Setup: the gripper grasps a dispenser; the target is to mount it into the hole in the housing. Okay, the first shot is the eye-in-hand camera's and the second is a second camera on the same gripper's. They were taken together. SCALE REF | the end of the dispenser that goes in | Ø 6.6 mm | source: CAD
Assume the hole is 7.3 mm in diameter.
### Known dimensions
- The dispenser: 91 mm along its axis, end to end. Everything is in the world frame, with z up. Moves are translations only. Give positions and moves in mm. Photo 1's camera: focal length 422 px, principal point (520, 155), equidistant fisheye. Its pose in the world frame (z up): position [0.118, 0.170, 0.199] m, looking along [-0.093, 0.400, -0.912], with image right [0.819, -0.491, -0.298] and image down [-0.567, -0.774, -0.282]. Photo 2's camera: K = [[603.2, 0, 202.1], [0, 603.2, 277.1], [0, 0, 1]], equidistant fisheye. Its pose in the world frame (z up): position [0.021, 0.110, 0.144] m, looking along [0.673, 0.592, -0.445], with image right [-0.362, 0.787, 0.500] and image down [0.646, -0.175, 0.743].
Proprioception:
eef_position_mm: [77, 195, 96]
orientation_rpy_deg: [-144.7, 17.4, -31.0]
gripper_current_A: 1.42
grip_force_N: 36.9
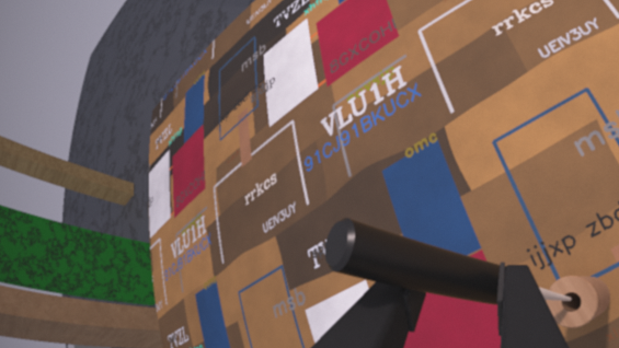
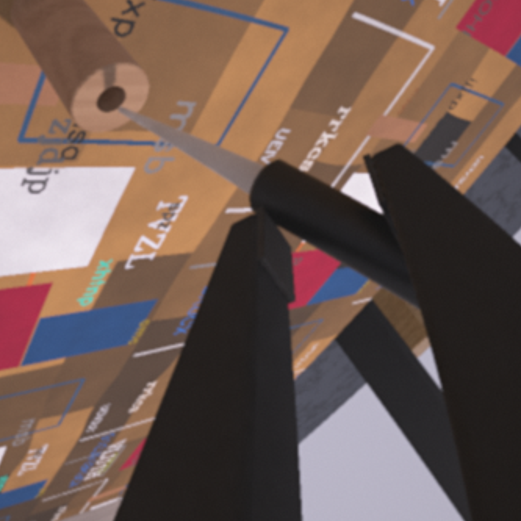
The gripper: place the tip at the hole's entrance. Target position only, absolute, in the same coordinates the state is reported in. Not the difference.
[76, 194, 93]

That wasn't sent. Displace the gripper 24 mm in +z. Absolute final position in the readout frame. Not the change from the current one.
[77, 195, 120]
